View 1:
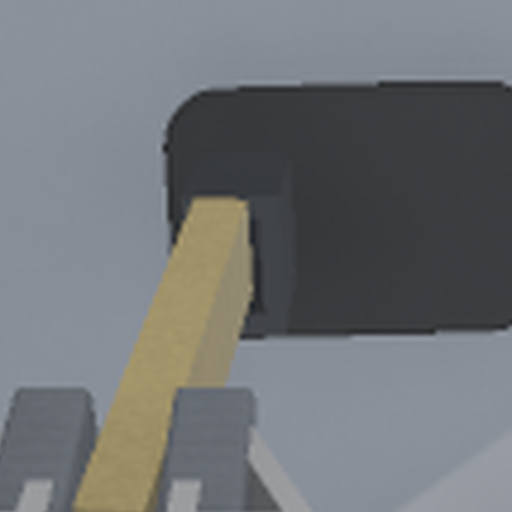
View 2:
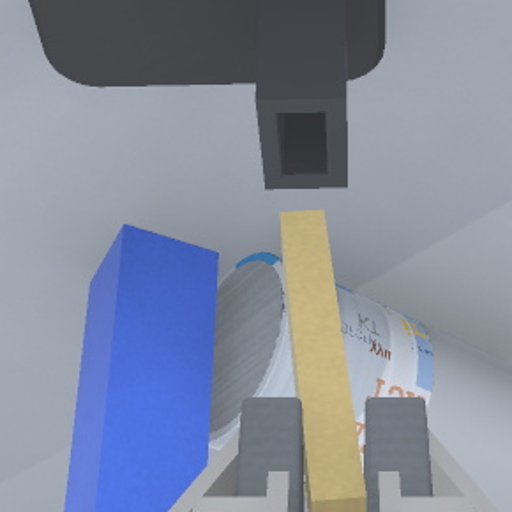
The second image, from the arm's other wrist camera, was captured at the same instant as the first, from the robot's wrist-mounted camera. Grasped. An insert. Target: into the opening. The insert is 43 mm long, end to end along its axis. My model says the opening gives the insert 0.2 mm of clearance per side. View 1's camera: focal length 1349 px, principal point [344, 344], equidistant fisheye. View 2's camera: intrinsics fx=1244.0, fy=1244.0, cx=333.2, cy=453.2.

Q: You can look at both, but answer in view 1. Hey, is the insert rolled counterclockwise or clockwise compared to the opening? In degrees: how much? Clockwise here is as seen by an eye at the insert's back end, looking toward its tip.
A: 2° clockwise
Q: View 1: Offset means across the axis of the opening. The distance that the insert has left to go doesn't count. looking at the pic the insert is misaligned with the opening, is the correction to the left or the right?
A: to the right
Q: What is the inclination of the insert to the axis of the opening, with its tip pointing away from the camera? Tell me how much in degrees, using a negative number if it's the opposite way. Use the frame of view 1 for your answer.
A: -15
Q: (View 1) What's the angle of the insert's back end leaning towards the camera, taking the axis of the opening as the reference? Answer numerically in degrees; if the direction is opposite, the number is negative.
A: -15
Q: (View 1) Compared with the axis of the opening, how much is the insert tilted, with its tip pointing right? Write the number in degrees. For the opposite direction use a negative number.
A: 0
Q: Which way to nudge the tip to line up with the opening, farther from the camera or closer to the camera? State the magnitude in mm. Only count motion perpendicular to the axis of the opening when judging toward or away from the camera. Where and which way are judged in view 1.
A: 5.0 mm farther
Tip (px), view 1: [223, 245]
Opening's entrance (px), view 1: [234, 268]
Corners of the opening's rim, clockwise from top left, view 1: [205, 221], [257, 219], [262, 314], [211, 316]
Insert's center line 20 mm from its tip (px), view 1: [181, 369]
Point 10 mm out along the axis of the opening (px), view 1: [225, 298]
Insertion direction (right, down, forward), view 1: [0.01, -0.34, 0.94]
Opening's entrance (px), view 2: [303, 145]
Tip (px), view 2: [303, 245]
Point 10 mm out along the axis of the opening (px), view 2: [302, 214]
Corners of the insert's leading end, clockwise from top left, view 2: [279, 212], [323, 209], [325, 277], [283, 280]
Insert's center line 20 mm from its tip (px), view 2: [318, 363]
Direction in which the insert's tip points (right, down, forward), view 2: [-0.09, -0.73, 0.68]
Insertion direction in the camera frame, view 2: [0.00, -0.88, 0.48]
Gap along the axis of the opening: 10.3 mm
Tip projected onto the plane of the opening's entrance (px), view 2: [303, 176]
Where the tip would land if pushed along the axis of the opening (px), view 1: [233, 218]
